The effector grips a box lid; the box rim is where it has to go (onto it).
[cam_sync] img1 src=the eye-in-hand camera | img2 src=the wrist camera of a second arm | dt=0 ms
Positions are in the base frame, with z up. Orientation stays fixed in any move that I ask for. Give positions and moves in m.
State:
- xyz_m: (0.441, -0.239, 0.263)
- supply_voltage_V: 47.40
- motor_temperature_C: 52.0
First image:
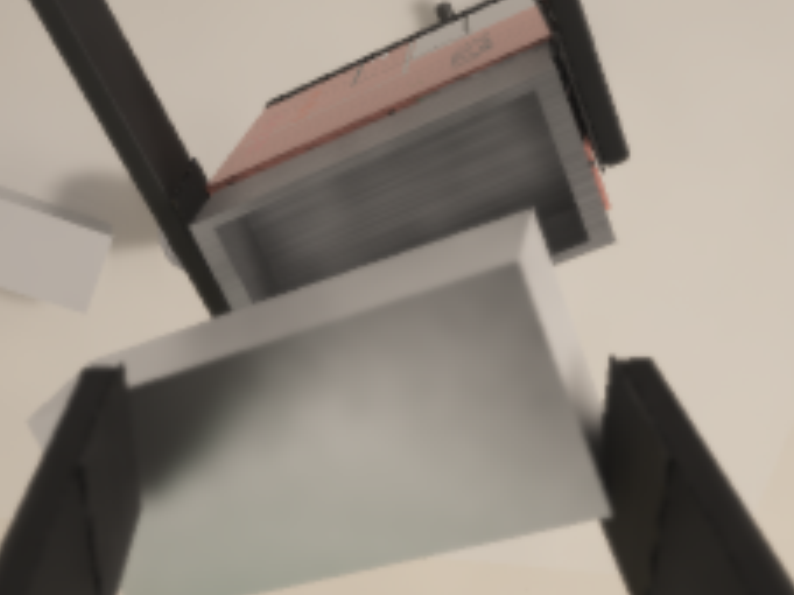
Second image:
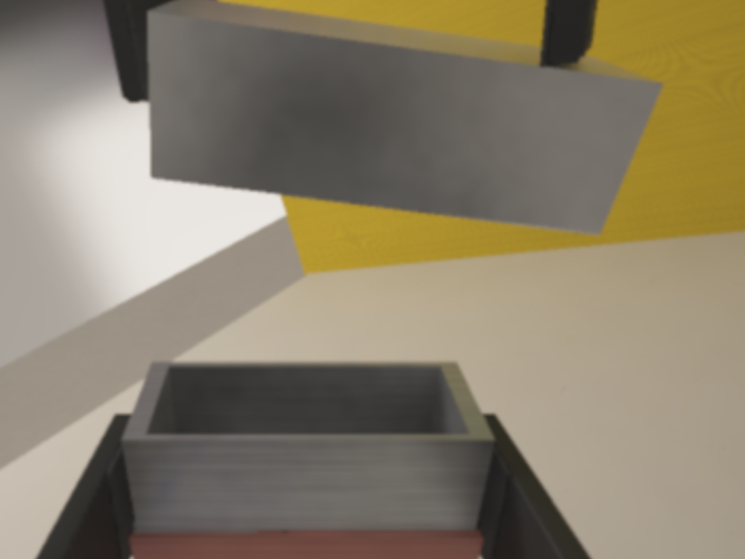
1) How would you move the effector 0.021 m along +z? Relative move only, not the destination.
(0.000, 0.000, 0.021)

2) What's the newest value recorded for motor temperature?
52.0 C
